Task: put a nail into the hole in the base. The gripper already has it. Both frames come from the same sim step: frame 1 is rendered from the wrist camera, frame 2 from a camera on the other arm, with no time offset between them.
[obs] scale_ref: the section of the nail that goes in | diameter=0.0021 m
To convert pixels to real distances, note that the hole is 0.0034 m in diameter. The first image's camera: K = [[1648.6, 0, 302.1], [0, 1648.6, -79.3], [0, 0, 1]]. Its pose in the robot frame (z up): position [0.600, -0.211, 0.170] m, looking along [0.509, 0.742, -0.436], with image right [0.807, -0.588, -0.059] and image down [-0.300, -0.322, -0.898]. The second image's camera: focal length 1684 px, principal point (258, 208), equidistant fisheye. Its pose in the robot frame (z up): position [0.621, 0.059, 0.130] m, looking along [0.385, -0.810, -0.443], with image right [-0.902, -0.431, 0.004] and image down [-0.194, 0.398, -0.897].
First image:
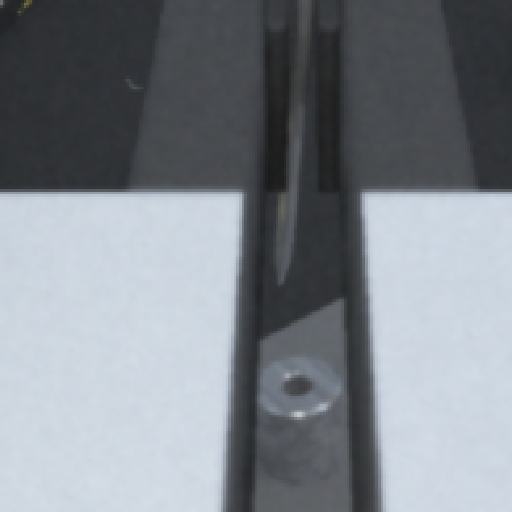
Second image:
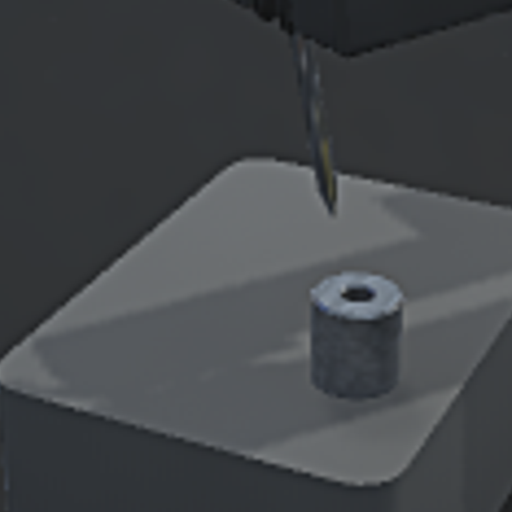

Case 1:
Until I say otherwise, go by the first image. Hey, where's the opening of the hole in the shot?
(297, 383)
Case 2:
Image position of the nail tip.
(280, 283)
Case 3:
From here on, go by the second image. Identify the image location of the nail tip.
(332, 216)
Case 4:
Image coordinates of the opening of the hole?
(358, 293)
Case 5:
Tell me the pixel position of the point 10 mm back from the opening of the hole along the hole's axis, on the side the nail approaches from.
(360, 210)
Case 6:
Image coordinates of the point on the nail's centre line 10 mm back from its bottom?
(316, 126)
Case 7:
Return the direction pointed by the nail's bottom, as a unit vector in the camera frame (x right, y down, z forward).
[0.18, 0.91, 0.38]
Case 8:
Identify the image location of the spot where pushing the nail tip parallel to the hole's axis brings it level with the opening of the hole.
(330, 307)
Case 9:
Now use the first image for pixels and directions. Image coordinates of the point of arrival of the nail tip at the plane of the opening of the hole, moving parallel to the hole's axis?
(286, 358)
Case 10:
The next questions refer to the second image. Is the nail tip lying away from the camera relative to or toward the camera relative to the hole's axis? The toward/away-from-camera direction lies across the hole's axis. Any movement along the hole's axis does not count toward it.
toward
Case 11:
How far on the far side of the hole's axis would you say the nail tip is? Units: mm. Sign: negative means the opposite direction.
-3.4
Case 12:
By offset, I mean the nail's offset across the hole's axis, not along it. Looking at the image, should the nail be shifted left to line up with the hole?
No
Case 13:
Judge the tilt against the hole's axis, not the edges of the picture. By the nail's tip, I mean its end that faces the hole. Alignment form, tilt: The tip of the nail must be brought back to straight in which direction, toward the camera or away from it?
The tip must be brought back 3° away from the camera.
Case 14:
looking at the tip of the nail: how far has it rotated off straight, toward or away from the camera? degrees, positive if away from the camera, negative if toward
-3°
